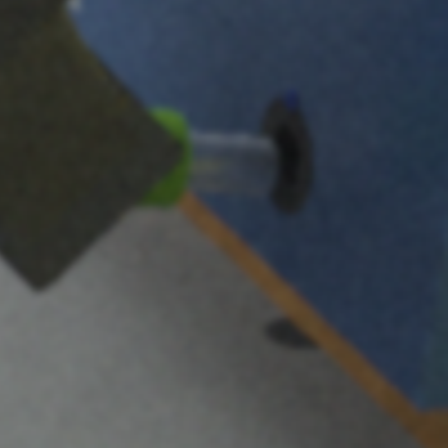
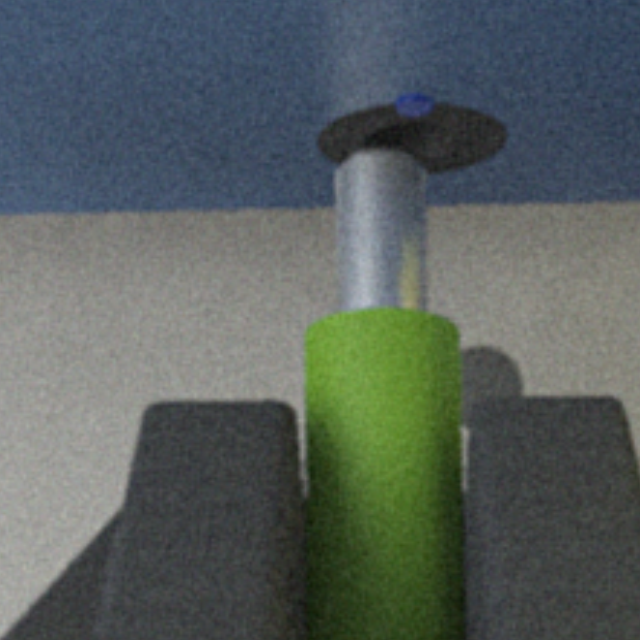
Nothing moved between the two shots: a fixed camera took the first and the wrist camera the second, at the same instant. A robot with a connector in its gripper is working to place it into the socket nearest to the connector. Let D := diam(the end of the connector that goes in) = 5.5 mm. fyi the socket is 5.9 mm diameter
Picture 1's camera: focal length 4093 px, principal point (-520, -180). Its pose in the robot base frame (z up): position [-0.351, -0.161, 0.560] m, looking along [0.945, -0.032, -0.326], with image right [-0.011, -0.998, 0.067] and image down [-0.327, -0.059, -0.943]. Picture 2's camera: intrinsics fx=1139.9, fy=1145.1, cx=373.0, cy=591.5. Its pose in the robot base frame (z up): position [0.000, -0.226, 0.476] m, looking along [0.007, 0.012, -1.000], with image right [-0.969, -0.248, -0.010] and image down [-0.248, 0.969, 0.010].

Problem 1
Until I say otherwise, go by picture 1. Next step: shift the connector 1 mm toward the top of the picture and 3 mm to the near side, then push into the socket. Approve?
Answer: No. Tilt the connector's back end 7° toward the bottom of the picture and 3° to the far side, pivoting on its tip. Then make that move, and slide it straight in.
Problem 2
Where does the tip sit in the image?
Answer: (270, 168)
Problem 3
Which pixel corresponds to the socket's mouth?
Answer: (286, 155)
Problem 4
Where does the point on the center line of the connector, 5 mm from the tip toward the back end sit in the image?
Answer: (224, 164)
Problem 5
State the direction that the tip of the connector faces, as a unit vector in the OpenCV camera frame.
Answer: [0.94, 0.10, 0.32]
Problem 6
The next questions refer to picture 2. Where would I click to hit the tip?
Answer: (380, 162)
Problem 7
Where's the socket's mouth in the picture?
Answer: (411, 141)
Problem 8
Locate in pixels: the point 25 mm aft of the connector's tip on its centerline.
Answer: (384, 567)
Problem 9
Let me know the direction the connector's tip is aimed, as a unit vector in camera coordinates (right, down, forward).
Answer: [-0.01, -0.99, 0.12]
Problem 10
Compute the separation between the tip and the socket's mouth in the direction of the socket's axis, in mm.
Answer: 0 mm
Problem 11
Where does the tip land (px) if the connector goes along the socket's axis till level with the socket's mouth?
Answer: (380, 155)
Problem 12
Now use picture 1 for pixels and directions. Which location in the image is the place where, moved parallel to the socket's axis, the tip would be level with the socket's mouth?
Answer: (274, 168)
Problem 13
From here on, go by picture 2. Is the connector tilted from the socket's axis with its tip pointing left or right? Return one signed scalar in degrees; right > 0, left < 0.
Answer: 0
